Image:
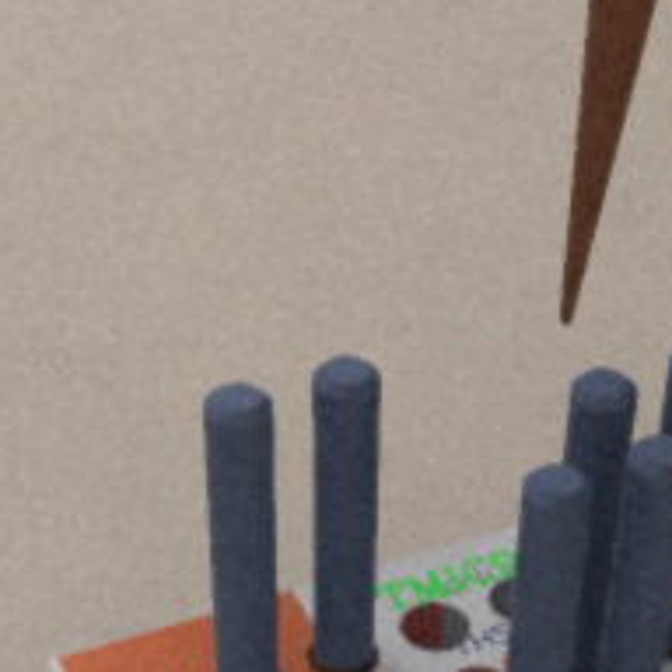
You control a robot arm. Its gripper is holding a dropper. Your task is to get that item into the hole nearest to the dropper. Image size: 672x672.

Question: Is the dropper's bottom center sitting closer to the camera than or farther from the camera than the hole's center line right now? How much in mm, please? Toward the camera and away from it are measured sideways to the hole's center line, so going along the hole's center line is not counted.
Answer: farther, 2.4 mm

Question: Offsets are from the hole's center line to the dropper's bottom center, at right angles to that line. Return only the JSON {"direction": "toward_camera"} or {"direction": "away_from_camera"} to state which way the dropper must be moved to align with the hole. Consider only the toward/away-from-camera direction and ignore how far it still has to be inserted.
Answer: {"direction": "toward_camera"}

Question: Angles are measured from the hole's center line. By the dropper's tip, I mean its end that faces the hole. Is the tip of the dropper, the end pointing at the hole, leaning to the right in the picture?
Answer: No

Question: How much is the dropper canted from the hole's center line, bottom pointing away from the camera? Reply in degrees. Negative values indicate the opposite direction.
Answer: +18.1

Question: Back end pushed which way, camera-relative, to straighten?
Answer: Away from the camera.

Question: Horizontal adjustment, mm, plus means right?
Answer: -1.4 mm

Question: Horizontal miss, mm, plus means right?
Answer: 1.4 mm

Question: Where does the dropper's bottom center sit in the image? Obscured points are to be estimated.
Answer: (565, 319)

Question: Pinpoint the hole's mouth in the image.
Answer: (523, 599)

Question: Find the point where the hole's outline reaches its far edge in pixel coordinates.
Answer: (526, 576)

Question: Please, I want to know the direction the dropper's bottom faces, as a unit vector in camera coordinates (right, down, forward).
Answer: [-0.09, 0.45, 0.89]

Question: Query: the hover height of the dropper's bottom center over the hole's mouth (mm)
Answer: 35.3 mm

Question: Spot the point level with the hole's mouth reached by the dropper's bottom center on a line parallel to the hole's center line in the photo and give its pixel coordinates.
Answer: (537, 586)
